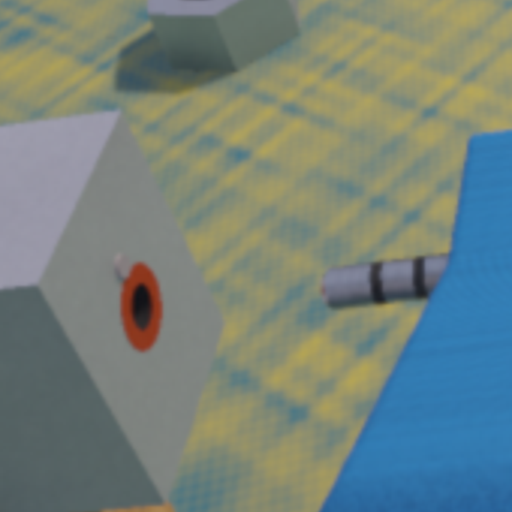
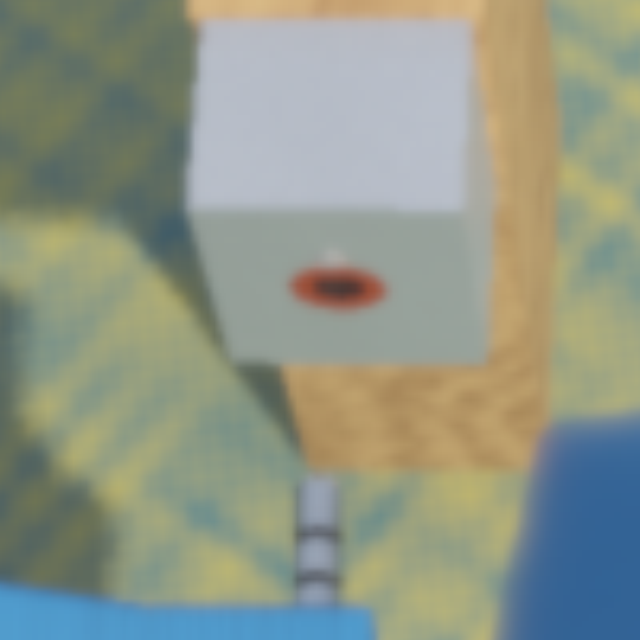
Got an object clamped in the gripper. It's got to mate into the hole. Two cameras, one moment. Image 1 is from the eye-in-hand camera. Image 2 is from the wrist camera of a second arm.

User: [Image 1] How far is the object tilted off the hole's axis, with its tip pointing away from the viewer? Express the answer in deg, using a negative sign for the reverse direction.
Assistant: -3
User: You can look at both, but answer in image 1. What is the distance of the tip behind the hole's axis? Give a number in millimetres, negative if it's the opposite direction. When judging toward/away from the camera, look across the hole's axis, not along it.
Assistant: -0.4
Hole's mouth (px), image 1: [141, 306]
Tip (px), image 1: [325, 289]
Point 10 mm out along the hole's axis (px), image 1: [255, 293]
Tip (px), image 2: [319, 482]
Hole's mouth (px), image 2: [338, 287]
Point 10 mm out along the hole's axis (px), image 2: [330, 407]
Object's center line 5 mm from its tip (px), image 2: [318, 545]
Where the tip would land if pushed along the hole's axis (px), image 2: [331, 287]
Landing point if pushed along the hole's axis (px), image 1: [139, 311]
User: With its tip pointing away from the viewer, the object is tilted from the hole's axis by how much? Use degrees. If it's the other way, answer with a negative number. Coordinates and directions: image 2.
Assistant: -1
